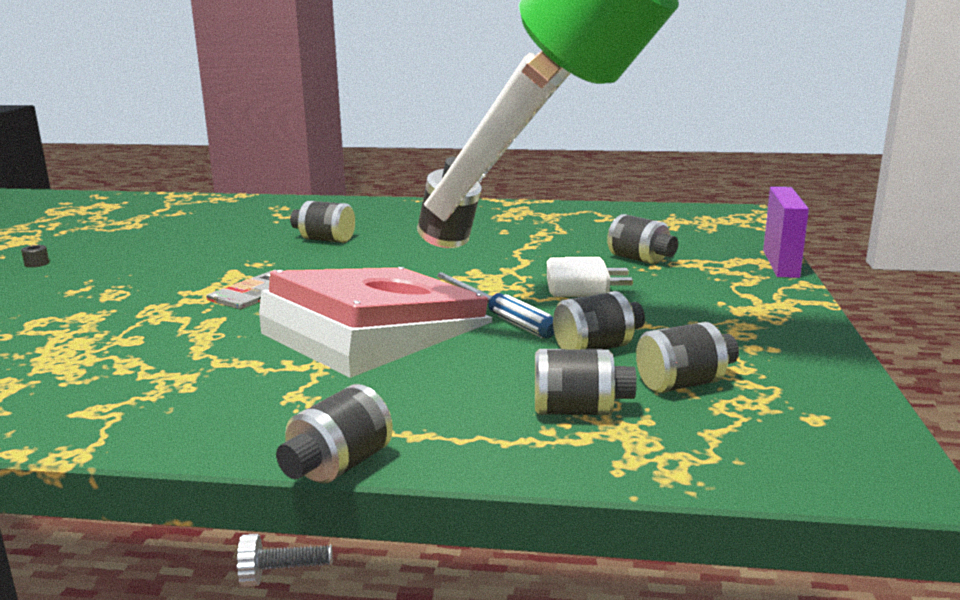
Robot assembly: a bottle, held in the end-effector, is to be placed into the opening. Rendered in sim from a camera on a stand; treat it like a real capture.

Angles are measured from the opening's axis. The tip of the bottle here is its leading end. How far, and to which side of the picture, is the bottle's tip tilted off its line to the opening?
3.9° to the left
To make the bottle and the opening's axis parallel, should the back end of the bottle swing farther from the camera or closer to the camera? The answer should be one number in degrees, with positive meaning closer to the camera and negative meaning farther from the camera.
-21.5
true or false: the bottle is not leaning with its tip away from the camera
false
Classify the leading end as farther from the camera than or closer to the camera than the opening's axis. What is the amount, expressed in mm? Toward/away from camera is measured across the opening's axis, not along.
Hard to tell from this view: probably between 16.0 mm closer and 2.0 mm closer. I'd look again from closer, or from another side.
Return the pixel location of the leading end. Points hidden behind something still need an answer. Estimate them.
[442, 235]
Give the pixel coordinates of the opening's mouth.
[398, 285]
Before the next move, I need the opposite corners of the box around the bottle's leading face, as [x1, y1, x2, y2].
[419, 223, 465, 247]
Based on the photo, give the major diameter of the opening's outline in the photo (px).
66 px
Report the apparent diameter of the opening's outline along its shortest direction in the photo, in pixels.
13 px
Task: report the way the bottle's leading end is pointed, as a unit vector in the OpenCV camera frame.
[-0.22, 0.81, 0.54]
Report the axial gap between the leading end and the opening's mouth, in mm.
38.6 mm
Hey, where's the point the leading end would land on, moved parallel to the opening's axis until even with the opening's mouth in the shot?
[434, 292]
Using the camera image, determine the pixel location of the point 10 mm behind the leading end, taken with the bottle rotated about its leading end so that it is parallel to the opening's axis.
[444, 220]
